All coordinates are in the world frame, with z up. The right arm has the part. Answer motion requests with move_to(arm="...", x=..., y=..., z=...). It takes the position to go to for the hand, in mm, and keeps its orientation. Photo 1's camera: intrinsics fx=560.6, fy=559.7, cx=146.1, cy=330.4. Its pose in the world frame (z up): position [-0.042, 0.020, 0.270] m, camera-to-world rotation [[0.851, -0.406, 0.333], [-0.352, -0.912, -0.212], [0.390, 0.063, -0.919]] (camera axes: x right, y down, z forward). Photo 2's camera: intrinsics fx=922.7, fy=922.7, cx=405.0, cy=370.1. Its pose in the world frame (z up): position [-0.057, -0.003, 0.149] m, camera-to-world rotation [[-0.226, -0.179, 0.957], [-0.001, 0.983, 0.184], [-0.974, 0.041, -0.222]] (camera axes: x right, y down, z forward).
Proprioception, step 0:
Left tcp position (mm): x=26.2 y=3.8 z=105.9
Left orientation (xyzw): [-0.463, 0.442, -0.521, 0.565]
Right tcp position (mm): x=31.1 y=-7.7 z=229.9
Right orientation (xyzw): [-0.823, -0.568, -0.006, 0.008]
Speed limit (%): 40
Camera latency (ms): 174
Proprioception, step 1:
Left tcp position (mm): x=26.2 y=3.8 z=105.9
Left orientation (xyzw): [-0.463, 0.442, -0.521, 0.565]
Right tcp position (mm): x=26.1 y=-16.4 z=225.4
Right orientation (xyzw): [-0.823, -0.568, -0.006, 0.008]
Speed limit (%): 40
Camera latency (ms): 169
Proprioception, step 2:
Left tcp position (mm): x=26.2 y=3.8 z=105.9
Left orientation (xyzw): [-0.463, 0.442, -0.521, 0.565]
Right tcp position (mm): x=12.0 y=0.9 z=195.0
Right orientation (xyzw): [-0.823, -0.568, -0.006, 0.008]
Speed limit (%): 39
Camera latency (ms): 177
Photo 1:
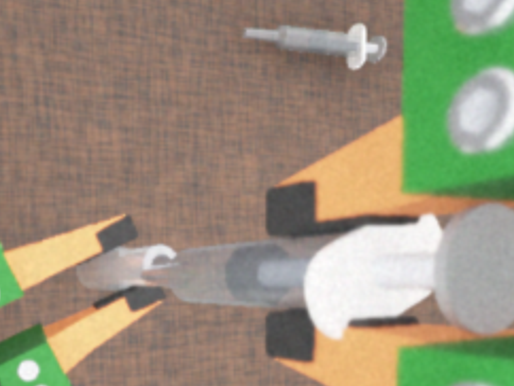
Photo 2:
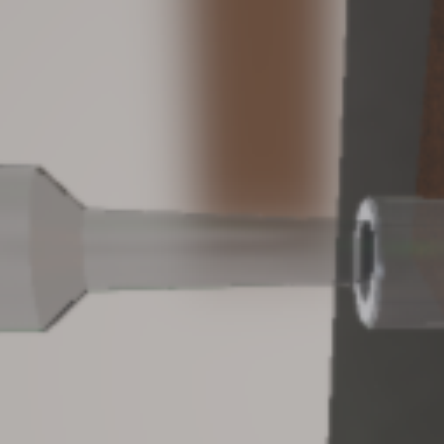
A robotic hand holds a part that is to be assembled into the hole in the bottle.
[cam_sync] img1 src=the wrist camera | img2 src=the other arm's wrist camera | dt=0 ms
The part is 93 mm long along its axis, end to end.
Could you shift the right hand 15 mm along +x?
move_to(arm="right", x=27.0, y=0.9, z=195.0)
